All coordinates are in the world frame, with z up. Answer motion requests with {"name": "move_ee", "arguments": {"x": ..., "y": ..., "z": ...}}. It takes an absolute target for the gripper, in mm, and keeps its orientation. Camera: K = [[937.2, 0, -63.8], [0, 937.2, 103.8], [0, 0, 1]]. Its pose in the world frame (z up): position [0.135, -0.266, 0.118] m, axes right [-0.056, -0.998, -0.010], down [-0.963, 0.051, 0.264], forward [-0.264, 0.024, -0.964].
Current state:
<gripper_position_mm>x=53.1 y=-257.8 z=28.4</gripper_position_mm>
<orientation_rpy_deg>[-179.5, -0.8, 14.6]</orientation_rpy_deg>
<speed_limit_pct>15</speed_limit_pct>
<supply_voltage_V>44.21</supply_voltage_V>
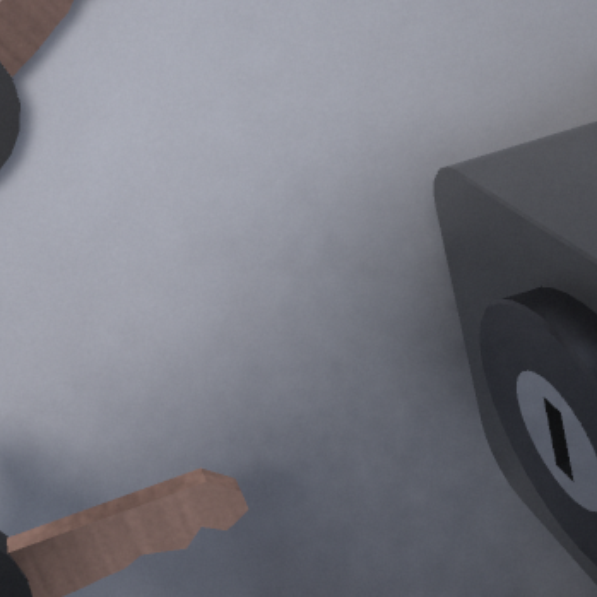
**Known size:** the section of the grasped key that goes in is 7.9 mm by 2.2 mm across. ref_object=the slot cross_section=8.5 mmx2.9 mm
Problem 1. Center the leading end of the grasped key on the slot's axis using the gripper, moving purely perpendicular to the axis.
{"name": "move_ee", "arguments": {"x": 52.5, "y": -258.0, "z": 32.0}}

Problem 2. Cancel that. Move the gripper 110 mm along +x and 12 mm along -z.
{"name": "move_ee", "arguments": {"x": 163.1, "y": -257.8, "z": 16.4}}
